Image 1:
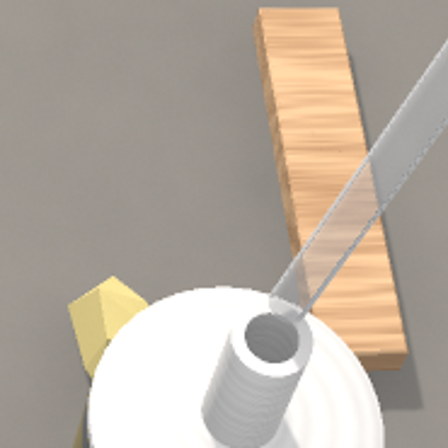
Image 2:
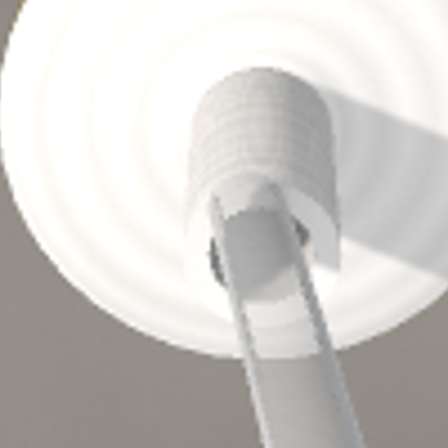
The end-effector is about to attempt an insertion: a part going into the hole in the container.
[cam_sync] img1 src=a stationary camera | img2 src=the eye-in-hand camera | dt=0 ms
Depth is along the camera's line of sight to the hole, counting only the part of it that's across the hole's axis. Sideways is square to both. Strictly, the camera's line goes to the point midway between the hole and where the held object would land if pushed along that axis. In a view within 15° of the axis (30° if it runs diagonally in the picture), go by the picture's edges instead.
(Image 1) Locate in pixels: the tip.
(288, 304)
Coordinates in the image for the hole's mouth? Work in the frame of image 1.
(272, 338)
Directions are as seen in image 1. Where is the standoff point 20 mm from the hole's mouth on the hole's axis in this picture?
(294, 285)
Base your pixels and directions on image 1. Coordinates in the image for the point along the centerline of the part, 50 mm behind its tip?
(377, 180)
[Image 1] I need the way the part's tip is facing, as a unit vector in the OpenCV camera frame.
[-0.22, 0.55, 0.80]
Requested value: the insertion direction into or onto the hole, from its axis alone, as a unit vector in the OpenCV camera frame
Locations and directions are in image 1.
[-0.13, 0.61, 0.78]
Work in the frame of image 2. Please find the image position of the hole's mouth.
(261, 255)
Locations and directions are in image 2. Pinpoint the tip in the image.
(247, 208)
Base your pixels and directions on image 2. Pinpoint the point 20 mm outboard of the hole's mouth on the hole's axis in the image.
(262, 351)
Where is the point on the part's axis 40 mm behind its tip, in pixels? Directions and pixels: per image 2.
(303, 406)
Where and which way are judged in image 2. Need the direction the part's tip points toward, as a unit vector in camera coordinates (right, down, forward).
[-0.07, -0.31, 0.95]
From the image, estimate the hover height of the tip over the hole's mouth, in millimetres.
2.7 mm
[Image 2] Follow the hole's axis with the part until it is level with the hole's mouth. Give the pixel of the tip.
(248, 197)
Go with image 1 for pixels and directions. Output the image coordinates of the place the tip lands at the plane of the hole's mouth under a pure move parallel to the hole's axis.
(285, 311)
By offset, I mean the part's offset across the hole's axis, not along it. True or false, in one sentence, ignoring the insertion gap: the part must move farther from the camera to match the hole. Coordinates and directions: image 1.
False, it must not move farther from the camera.
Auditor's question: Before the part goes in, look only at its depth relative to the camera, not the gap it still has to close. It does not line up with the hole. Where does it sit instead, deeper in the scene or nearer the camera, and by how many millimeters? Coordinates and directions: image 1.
Deeper in the scene, 6.2 mm
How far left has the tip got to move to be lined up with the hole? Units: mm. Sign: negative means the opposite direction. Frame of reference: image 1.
0.3
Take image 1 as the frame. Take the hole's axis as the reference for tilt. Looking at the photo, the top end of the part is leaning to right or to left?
right
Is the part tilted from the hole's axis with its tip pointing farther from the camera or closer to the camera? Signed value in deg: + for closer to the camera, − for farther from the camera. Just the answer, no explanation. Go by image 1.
-1
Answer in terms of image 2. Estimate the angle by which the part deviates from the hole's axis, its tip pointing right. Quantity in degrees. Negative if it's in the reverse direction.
-6
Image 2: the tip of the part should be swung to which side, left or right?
right
